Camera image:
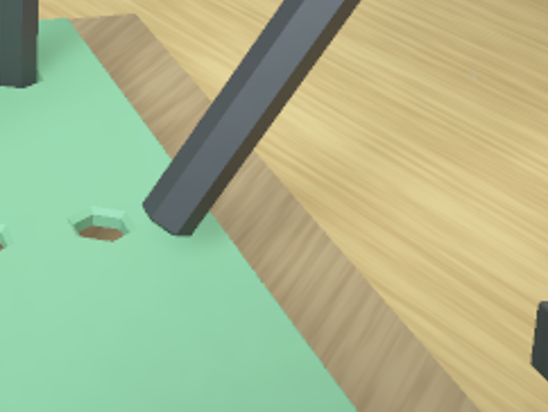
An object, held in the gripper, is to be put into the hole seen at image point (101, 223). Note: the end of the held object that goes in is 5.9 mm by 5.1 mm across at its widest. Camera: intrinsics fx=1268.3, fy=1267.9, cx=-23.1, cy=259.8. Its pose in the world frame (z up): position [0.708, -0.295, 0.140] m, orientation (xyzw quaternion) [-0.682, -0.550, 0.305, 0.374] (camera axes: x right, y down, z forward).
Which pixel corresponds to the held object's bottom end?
(164,222)

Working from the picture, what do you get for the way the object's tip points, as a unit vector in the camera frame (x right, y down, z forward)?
[-0.51, 0.78, 0.37]

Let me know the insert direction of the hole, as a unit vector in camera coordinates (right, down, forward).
[0.00, 0.85, 0.53]

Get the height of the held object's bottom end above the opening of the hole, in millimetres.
6 mm

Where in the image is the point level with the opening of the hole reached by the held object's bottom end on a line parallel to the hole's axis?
(160,268)

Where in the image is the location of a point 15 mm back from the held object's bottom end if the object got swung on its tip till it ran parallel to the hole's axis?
(176,86)

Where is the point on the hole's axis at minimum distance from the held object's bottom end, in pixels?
(104,179)

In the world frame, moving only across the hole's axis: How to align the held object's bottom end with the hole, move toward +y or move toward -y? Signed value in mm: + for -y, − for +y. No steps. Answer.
3

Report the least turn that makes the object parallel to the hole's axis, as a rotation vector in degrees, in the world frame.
[31, 0, 0]

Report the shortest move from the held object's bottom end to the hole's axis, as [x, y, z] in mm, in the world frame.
[-10.1, -3.3, 0.0]

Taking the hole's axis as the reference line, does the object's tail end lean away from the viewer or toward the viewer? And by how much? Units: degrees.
Away, 11.7°

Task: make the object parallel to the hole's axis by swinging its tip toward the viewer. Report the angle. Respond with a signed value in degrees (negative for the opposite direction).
-11.7

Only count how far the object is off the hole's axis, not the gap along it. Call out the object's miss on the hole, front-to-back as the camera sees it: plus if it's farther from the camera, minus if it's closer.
-8 mm

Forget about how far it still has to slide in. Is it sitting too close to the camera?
Yes

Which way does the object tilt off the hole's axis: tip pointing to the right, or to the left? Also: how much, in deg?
Left, 29.4°

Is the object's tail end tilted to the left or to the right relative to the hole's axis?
Right
